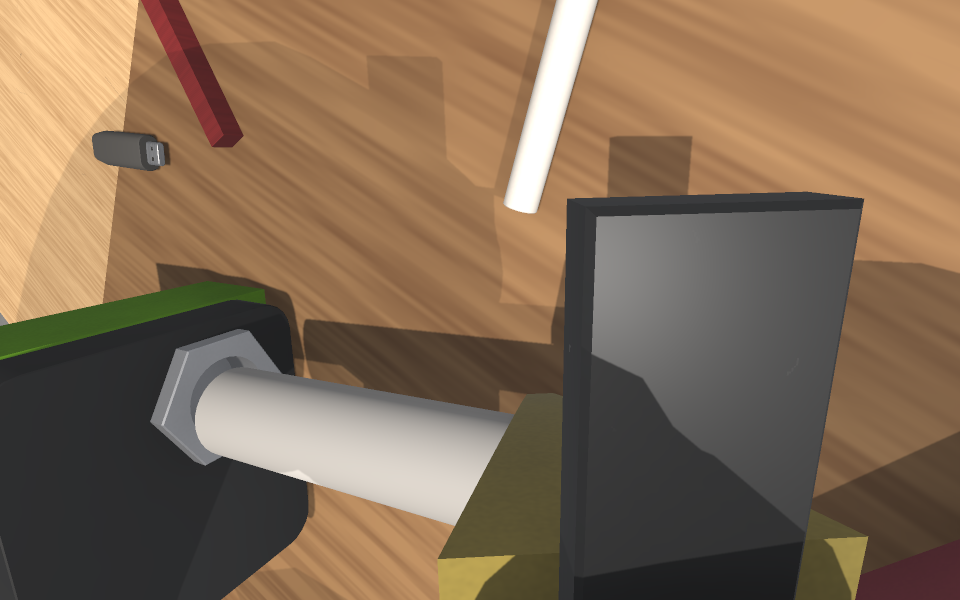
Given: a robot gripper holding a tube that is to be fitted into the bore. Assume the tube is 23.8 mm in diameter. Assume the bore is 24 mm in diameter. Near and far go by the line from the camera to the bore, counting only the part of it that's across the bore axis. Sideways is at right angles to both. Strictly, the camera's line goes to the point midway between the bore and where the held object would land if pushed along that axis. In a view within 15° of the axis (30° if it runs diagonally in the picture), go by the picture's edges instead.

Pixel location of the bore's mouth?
(228, 396)
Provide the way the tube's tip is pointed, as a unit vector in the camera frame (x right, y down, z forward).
[-0.88, -0.06, 0.47]
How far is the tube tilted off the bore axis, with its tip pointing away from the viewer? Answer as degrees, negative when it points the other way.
2
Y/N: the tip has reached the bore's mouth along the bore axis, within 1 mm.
no
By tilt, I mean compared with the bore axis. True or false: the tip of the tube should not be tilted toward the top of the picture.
False
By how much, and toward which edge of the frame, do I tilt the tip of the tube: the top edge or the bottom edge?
2° toward the top edge
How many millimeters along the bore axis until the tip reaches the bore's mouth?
12 mm
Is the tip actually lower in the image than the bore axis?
yes
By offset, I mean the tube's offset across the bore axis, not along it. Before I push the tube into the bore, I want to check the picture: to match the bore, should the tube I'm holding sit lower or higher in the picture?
higher
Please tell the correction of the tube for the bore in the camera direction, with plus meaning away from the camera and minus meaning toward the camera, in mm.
+6 mm
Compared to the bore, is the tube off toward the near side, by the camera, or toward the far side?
Toward the near side, 6 mm.
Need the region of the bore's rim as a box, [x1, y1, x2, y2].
[190, 356, 262, 437]
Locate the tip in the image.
(236, 410)
